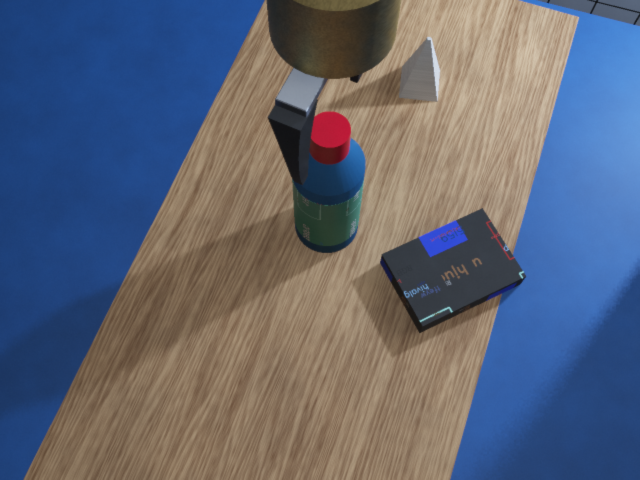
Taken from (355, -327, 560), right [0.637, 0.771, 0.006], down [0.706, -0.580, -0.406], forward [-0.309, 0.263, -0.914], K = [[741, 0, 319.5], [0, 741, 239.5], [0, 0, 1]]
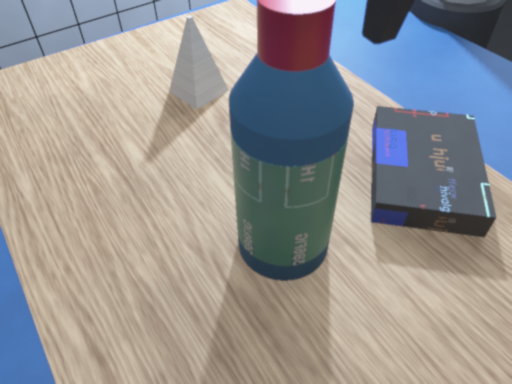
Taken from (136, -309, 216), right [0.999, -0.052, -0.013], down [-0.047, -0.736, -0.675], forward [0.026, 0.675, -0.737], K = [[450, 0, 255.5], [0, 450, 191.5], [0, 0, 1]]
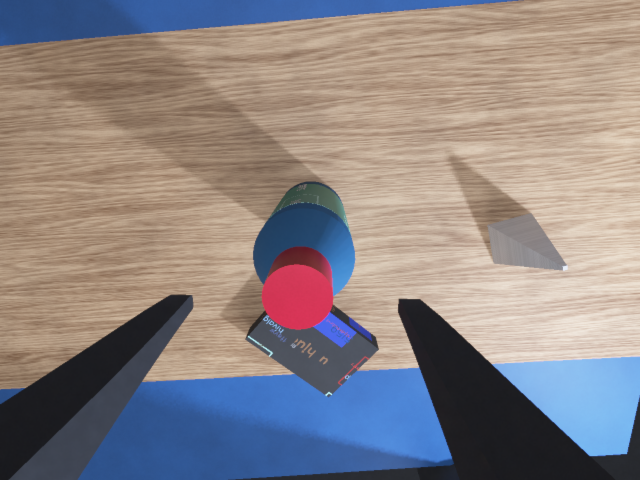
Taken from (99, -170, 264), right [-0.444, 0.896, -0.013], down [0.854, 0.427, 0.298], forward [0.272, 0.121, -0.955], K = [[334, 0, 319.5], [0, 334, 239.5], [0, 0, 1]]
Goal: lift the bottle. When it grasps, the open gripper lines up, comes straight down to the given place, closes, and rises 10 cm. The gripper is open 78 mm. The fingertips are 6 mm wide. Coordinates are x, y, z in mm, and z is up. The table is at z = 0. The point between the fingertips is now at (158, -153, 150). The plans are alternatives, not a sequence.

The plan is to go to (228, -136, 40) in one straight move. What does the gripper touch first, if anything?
Nothing

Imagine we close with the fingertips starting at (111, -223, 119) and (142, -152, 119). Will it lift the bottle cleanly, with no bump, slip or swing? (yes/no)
no

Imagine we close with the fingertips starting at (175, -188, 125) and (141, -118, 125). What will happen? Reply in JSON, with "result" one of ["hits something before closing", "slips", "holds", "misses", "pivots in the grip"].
{"result": "holds"}

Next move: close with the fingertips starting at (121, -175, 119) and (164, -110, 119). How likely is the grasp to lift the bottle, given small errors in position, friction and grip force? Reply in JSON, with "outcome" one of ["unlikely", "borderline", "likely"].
{"outcome": "unlikely"}

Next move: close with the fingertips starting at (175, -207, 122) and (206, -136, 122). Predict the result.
The fingers miss it, and close on air.

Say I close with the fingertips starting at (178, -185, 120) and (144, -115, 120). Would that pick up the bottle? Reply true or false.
true

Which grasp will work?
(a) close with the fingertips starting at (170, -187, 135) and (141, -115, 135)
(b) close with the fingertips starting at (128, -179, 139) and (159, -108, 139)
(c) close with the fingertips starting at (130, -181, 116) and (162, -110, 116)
(a)

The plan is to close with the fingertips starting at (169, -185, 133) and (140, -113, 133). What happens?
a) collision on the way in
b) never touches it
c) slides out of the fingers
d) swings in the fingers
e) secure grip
e

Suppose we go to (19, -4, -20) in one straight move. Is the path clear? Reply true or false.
false

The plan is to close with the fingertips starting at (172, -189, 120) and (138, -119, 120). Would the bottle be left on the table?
No.

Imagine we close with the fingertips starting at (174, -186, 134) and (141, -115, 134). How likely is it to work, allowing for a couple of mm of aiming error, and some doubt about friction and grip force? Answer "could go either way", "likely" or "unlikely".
likely

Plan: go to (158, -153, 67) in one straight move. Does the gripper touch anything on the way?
No.
